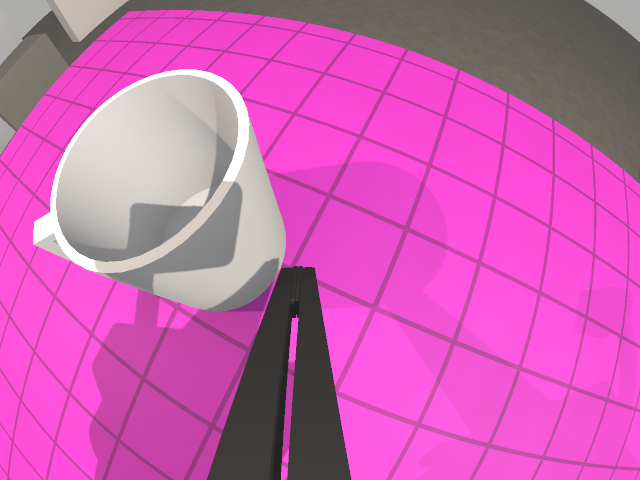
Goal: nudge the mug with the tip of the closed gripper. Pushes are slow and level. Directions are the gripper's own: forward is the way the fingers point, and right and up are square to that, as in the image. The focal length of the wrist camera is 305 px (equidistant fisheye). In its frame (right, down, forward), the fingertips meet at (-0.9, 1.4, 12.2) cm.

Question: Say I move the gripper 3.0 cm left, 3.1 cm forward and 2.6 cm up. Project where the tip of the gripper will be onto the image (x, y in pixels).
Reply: (234, 189)

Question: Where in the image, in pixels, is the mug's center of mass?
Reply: (182, 220)

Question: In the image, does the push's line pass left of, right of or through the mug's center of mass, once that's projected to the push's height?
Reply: Right of it

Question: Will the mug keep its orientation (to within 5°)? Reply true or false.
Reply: false
